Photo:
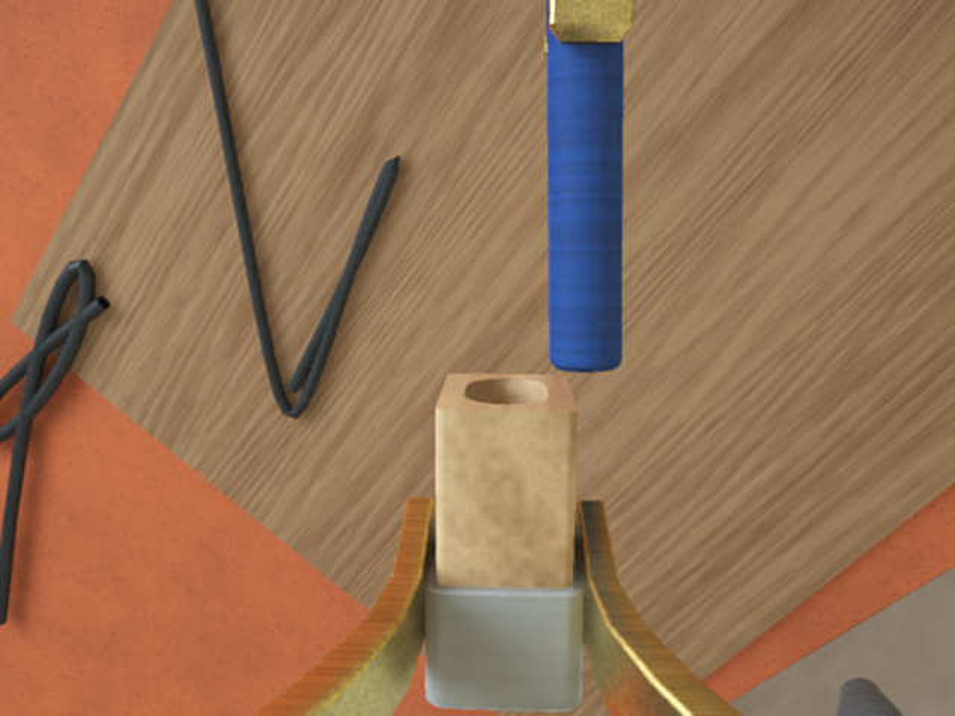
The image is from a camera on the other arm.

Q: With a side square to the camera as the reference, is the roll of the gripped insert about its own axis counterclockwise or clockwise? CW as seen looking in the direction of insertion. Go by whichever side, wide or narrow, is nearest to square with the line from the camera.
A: counterclockwise

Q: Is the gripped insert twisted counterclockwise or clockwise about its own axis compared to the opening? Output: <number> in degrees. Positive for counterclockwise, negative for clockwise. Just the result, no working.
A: -1

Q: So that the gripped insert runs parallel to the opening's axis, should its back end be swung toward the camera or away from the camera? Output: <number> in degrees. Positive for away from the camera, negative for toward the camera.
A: -1

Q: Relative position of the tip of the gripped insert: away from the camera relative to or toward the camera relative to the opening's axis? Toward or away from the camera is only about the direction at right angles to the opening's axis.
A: away

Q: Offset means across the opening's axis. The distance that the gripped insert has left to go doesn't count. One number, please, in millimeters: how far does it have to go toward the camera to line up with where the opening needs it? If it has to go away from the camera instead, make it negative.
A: +17.6 mm

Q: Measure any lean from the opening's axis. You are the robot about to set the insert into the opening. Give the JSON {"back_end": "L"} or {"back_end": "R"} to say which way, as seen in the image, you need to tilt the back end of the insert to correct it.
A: {"back_end": "R"}

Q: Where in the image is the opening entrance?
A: (506, 390)

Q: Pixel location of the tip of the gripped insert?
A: (584, 364)

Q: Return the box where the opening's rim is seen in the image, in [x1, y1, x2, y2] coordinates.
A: [464, 378, 548, 404]

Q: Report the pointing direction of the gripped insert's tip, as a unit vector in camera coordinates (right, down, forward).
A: [0.02, 0.99, 0.15]

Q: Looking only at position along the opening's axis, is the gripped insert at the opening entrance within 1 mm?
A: yes

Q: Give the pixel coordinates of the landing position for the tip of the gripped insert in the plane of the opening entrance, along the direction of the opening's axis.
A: (584, 367)

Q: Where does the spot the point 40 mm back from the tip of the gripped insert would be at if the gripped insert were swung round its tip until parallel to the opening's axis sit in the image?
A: (592, 93)
